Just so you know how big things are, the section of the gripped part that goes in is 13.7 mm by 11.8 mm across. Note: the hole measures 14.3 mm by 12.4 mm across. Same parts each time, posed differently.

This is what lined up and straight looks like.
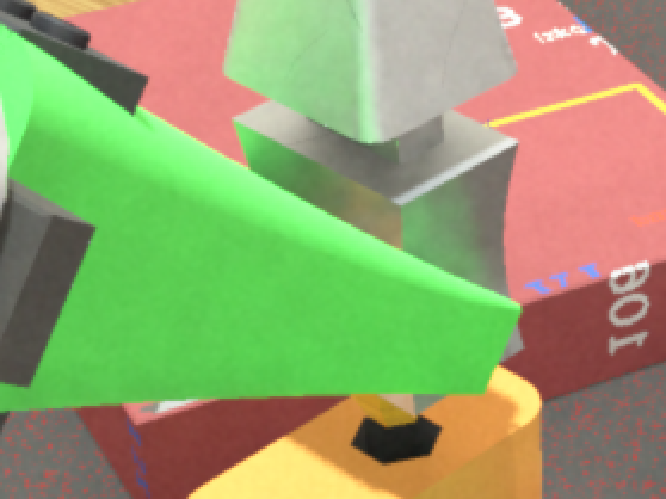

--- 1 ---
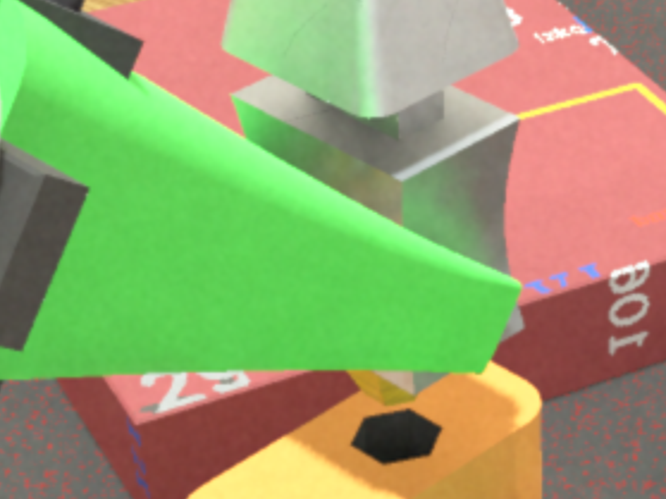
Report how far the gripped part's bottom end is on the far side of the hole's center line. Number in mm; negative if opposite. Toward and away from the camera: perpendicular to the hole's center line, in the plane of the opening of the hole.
-0.1

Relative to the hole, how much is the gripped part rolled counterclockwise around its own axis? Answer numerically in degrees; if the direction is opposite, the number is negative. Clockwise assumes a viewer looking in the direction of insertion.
0.0

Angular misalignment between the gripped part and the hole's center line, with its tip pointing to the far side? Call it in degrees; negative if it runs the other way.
0.1

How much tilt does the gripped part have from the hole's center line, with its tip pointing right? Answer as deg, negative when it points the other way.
-0.1

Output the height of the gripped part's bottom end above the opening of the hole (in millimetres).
8.8

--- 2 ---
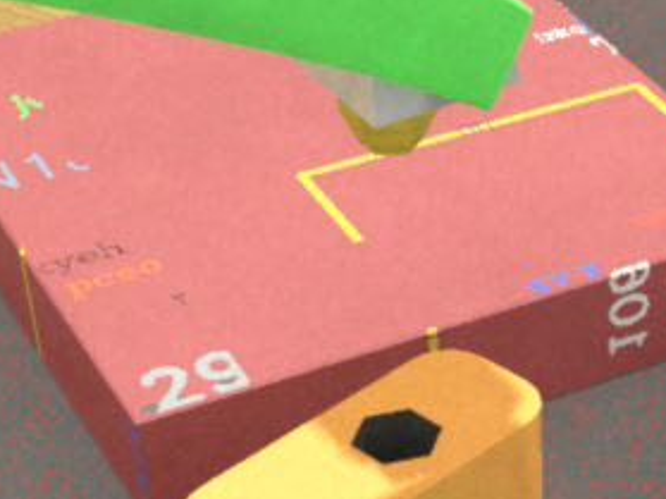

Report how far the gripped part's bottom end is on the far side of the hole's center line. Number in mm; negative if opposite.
1.9

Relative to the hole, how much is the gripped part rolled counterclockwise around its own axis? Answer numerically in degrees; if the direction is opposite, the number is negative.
-13.7

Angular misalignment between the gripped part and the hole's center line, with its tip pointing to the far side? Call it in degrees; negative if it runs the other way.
0.0

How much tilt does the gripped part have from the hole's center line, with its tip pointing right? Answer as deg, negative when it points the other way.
0.0

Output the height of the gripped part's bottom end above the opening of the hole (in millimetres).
49.3

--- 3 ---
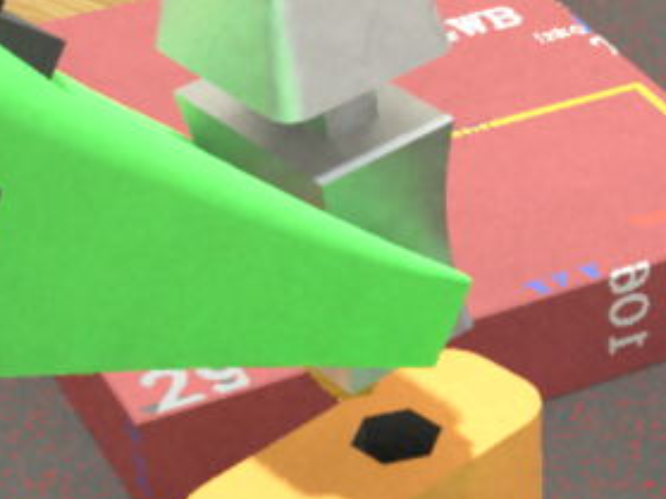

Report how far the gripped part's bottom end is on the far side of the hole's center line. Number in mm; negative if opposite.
1.5

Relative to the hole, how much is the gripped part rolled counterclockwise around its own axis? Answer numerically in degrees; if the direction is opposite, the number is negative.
-5.2

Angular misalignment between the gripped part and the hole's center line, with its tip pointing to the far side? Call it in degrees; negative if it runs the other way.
1.8

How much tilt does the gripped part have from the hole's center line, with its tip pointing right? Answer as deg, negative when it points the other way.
2.5

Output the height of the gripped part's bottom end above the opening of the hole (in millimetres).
9.3

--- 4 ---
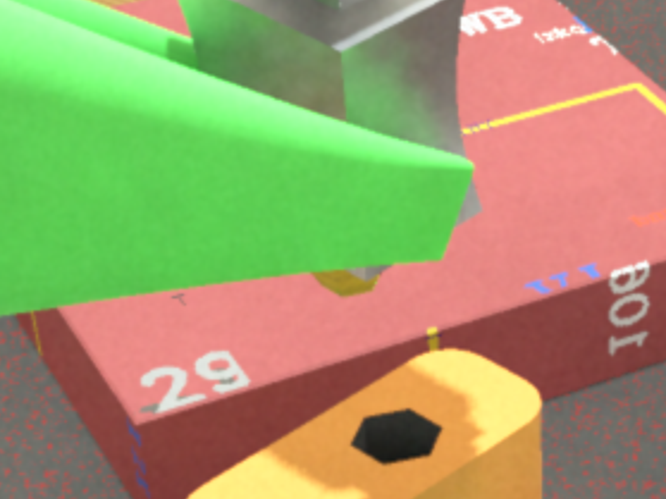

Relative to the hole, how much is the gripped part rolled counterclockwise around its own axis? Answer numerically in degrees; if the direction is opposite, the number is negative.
0.0

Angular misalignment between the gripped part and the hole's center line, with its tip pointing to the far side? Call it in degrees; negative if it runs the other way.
1.5

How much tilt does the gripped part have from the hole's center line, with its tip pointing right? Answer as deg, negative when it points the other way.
1.6

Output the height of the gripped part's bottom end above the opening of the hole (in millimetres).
28.0

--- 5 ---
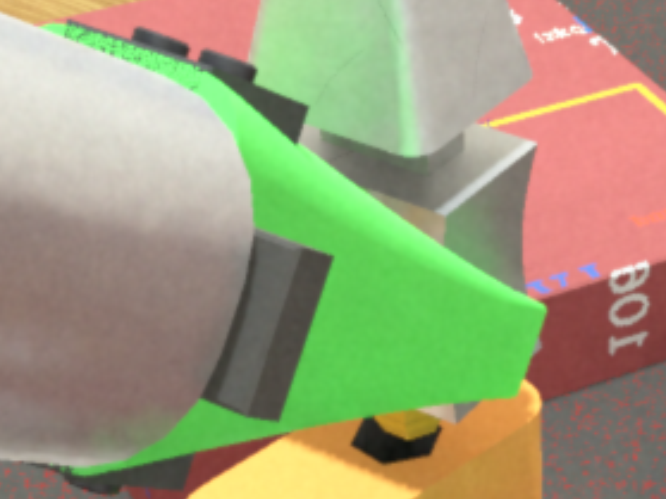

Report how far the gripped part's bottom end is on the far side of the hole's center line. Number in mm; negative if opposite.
-0.4

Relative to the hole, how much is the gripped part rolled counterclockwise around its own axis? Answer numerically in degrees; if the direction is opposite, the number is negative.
10.1

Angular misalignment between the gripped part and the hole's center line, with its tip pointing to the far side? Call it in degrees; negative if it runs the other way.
-0.1

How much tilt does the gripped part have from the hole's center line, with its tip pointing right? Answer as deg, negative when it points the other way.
0.1

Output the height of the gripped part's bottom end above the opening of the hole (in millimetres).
2.8

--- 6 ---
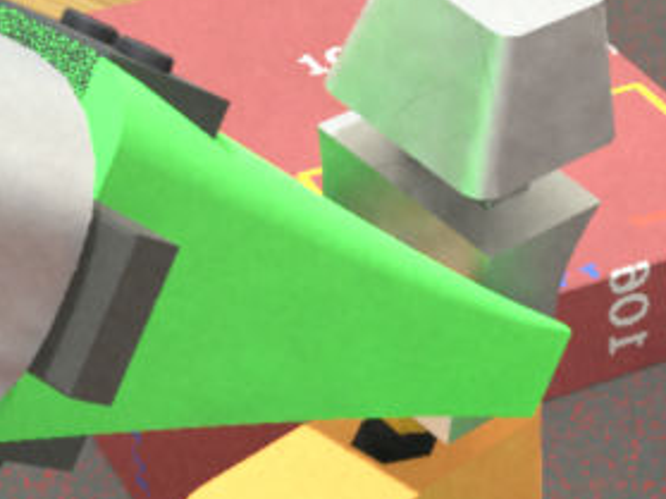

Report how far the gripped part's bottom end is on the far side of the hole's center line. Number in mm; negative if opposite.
0.6

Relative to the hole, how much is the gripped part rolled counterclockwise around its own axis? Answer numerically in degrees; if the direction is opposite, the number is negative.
0.3

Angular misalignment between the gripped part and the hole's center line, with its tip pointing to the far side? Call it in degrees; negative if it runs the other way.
6.9

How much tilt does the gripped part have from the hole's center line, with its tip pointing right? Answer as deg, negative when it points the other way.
-11.3

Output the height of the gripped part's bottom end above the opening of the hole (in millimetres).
3.4

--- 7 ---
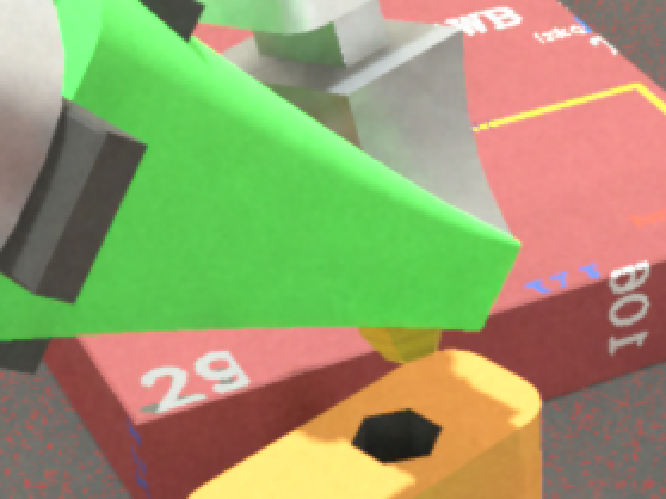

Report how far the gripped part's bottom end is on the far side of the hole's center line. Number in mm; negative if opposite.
3.0

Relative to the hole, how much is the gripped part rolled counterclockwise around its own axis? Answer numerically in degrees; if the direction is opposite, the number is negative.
1.4

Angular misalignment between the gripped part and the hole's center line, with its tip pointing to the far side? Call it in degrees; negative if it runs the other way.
-8.5

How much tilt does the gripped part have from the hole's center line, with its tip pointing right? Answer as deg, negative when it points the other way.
11.4

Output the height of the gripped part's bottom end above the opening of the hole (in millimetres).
13.7
